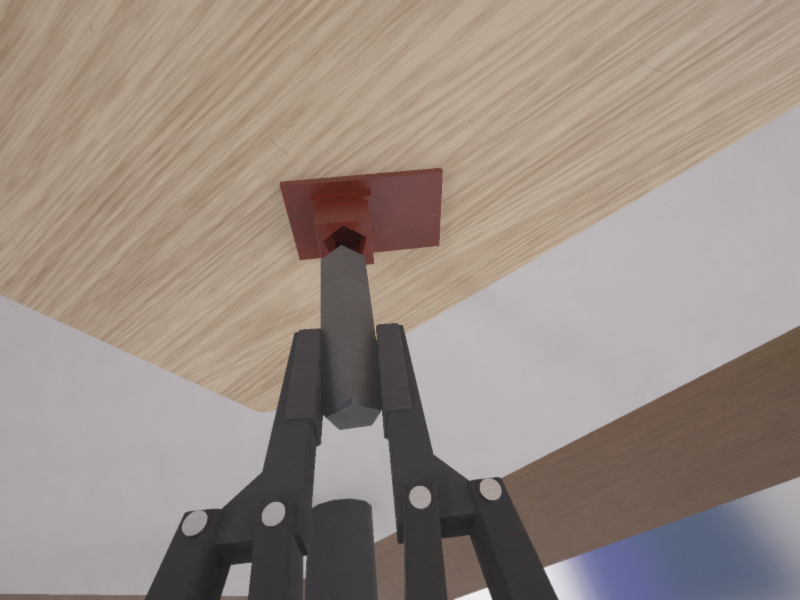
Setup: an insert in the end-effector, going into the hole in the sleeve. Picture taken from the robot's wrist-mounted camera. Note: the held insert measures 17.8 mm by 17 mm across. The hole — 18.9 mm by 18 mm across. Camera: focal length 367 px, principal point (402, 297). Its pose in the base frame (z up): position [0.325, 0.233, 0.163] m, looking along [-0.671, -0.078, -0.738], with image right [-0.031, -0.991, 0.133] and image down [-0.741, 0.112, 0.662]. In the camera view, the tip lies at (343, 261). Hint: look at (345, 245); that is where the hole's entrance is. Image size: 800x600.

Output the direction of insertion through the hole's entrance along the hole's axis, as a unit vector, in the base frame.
[0.00, 0.00, -1.00]
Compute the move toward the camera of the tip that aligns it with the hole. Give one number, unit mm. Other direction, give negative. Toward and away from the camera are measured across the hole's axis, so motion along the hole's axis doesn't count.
1
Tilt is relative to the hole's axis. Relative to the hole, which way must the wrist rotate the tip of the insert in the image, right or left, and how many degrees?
Right, 1.6 degrees
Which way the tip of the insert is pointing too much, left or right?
It points too much to the left.
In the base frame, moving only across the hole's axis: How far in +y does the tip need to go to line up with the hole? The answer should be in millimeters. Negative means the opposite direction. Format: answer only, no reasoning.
-1
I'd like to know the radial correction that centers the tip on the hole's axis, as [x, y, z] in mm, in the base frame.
[0.5, -1.3, 0.0]
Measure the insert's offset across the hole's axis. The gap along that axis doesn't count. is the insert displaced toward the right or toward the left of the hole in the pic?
toward the left
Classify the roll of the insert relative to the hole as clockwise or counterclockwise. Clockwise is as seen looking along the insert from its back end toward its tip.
clockwise
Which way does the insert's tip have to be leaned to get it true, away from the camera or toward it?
Away
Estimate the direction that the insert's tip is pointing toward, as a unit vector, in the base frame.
[0.07, 0.02, -1.00]
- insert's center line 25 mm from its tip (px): (346, 305)
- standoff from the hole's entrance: 11 mm
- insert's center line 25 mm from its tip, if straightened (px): (344, 302)
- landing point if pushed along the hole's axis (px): (342, 246)
